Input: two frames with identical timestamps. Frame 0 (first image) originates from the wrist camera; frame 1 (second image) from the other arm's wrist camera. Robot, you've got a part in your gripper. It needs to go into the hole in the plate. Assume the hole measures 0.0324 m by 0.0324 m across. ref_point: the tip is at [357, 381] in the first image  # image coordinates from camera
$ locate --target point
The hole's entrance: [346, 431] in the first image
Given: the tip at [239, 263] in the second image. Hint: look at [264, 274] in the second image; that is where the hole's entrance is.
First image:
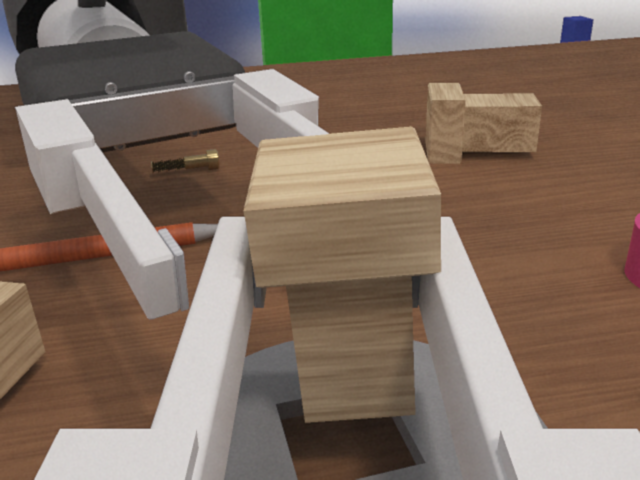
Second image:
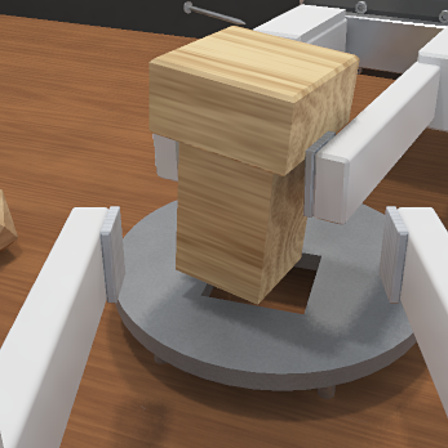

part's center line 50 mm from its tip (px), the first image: [343, 221]
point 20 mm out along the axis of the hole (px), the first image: [344, 373]
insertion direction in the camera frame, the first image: [0.04, 0.89, 0.46]
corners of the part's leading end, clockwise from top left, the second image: [175, 269], [224, 228], [301, 257], [257, 304]
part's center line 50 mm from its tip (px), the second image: [253, 112]
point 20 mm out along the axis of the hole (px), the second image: [266, 222]
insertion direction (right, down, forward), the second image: [-0.01, 0.84, 0.54]
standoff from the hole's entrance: 0.9 cm
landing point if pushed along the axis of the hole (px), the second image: [239, 286]
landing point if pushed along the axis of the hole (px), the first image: [357, 406]
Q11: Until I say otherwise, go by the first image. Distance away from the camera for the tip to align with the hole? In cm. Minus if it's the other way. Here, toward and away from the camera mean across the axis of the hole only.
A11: -1.0
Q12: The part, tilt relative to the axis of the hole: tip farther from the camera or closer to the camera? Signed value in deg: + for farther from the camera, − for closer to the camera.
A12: 1
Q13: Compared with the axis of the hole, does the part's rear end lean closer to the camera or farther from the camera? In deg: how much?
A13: closer, 1°
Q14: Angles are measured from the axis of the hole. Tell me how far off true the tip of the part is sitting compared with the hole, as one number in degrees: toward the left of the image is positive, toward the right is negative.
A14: -3°
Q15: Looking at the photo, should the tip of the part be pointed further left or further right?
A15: It should be pointed further left.
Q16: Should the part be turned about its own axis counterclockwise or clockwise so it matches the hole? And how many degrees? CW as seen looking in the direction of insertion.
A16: counterclockwise, 15°
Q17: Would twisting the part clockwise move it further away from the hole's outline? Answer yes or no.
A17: Yes
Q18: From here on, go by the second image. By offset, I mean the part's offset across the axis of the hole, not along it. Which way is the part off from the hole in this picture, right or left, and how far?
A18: Left, 8 mm
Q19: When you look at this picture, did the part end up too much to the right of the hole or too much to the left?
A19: left
